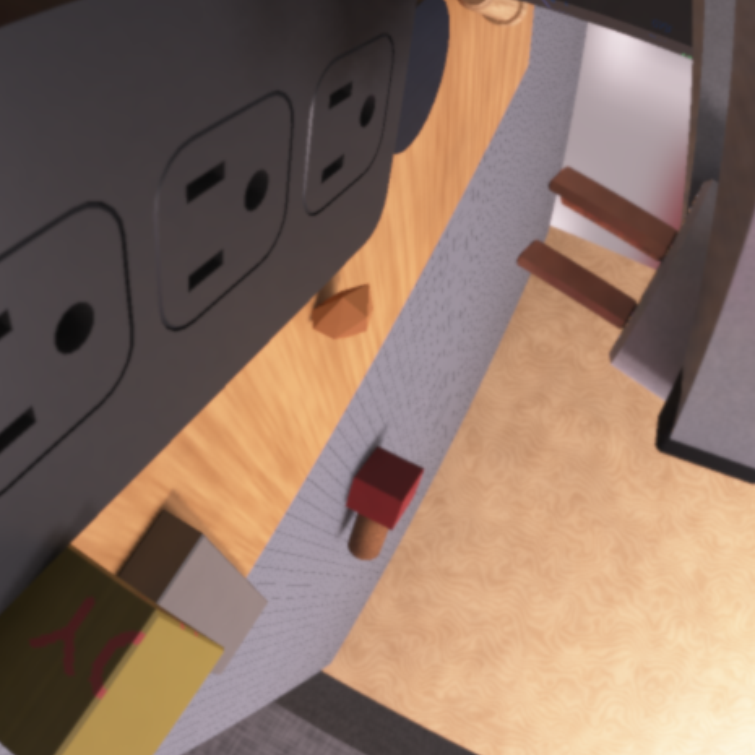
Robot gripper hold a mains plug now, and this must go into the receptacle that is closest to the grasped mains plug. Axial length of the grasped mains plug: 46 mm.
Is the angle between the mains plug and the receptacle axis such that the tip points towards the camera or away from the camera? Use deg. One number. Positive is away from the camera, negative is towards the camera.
+5

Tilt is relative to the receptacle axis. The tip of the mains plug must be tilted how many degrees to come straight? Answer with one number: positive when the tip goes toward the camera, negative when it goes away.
+5°

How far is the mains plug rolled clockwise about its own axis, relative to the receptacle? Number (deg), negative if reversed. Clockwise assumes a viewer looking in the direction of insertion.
0

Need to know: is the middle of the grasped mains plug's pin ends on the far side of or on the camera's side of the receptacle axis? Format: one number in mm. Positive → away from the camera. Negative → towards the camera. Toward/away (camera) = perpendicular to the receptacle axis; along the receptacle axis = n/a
-2

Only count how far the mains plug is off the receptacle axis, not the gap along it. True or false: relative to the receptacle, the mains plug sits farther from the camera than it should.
False

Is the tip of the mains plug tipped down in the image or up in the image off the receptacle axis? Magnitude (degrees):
Up, 8°

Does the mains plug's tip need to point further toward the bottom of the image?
Yes

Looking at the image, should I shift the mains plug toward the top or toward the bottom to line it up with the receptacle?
Shift it toward the top of the image.

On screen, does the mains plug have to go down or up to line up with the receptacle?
Up

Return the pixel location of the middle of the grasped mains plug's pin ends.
(553, 201)

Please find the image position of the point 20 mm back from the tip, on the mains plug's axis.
(673, 274)

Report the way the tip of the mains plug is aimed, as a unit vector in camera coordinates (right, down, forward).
[-0.74, -0.53, 0.41]

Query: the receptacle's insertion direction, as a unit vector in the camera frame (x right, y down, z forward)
[-0.83, -0.40, 0.39]

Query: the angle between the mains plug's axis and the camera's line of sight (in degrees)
81°

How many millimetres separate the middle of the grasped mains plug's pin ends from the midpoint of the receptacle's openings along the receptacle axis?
34 mm

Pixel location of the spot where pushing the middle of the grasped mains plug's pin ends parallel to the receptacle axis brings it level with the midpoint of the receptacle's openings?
(344, 126)
